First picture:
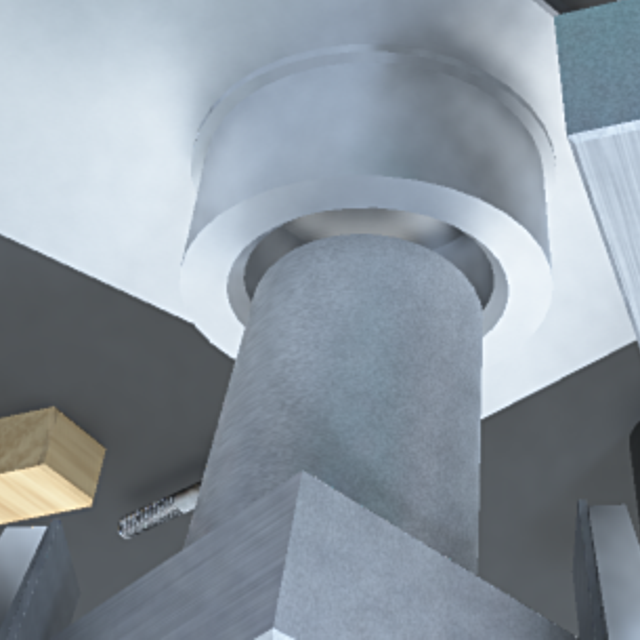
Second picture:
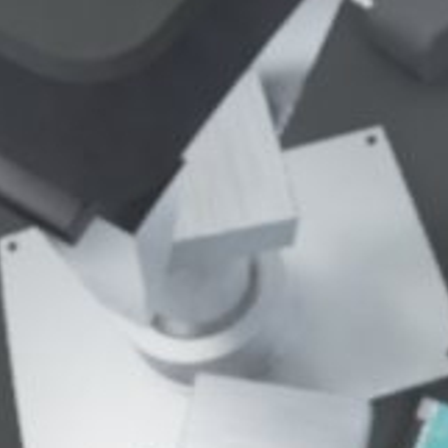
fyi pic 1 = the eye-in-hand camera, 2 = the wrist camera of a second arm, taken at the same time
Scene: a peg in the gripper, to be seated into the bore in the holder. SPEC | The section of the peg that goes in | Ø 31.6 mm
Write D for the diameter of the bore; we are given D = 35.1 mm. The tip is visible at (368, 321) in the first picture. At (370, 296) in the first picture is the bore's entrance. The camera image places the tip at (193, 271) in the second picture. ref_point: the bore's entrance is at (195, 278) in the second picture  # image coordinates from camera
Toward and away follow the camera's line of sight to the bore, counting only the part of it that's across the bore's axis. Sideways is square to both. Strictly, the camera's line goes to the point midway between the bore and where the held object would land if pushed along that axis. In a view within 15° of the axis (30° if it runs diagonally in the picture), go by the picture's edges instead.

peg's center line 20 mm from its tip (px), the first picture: (350, 442)
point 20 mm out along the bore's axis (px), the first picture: (361, 429)
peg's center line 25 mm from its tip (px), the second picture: (191, 229)
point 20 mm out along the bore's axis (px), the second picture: (180, 243)
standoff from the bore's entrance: 4.1 mm
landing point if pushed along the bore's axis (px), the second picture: (196, 278)
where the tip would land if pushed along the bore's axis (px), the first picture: (369, 296)

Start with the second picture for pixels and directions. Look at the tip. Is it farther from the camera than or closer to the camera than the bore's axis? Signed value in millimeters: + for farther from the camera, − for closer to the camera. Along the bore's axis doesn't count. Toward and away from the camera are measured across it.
-0.1

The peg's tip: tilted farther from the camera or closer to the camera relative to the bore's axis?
farther

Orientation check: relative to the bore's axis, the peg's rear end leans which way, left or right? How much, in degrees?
8° right

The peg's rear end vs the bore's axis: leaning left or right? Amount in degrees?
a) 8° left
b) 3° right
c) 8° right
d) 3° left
c
